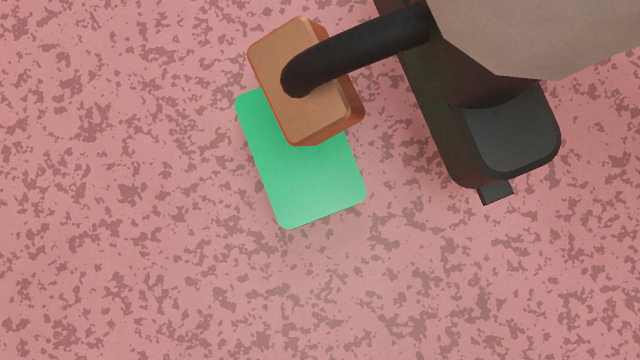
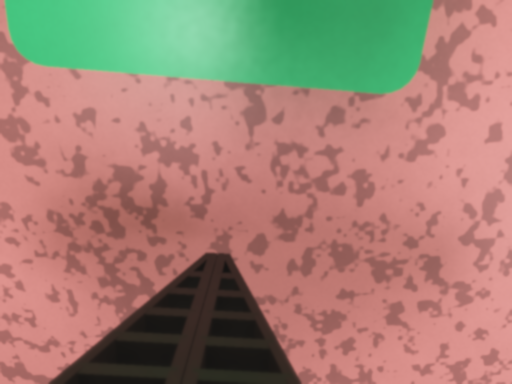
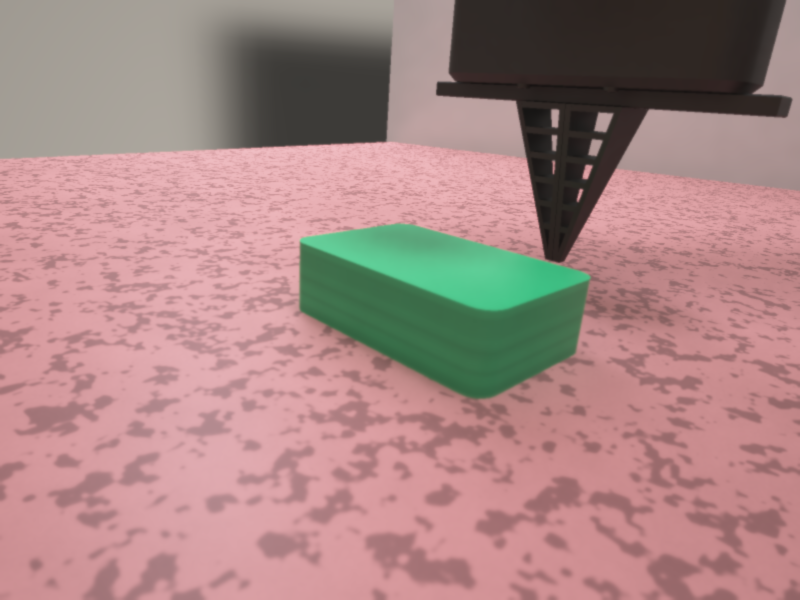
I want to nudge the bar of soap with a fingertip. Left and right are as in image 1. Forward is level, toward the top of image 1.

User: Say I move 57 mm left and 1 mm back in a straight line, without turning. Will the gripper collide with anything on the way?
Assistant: Yes.
